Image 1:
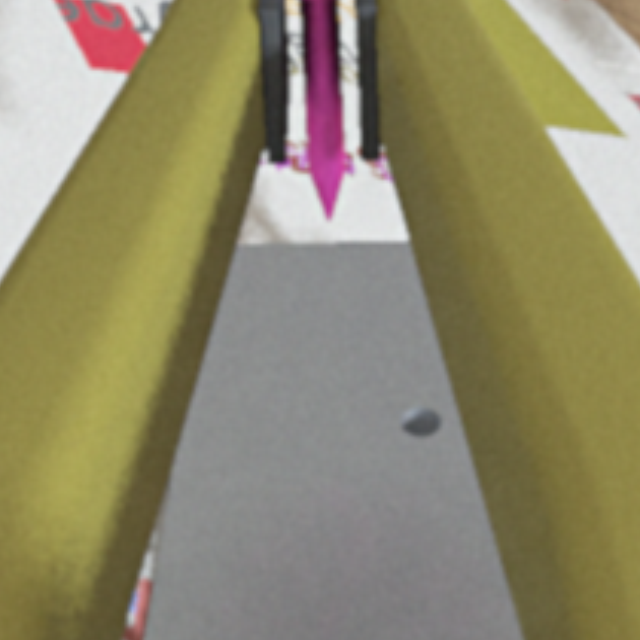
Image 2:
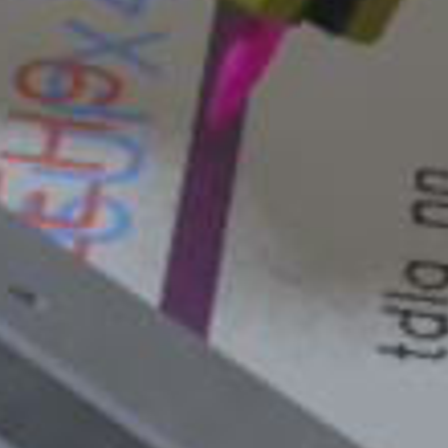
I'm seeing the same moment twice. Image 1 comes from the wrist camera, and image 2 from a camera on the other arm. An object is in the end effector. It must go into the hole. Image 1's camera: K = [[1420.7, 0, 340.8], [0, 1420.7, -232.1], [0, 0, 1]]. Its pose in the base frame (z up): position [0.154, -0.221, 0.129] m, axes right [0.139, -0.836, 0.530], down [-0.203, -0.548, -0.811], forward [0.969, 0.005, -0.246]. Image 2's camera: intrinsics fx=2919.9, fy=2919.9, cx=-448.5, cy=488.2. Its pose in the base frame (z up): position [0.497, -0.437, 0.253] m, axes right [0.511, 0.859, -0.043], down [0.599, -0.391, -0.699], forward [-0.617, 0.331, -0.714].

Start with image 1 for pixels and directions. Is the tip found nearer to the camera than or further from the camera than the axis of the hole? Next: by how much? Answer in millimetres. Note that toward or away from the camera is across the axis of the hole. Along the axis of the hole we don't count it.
further, 5 mm
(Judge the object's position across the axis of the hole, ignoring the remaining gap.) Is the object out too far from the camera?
Yes
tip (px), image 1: [329, 219]
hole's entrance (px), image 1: [420, 421]
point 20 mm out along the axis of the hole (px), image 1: [417, 279]
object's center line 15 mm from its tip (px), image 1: [324, 107]
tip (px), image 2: [210, 127]
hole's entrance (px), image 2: [28, 297]
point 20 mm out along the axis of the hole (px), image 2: [110, 141]
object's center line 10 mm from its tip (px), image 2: [253, 47]
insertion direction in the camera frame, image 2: [-0.40, 0.84, 0.36]
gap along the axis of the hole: 25 mm
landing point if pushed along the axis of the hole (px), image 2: [104, 321]
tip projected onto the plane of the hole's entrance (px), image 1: [337, 397]
